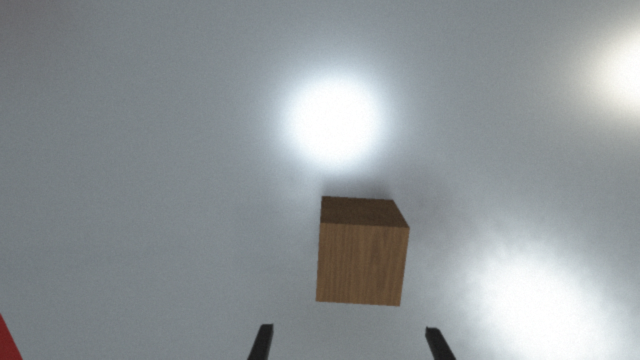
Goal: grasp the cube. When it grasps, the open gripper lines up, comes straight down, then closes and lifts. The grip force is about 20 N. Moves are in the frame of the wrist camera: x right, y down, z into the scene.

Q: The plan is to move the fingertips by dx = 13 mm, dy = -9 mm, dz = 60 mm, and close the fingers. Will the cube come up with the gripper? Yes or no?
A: No

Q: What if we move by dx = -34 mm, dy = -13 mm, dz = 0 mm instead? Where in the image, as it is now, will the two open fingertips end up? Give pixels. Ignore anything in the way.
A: [193, 297] and [344, 300]
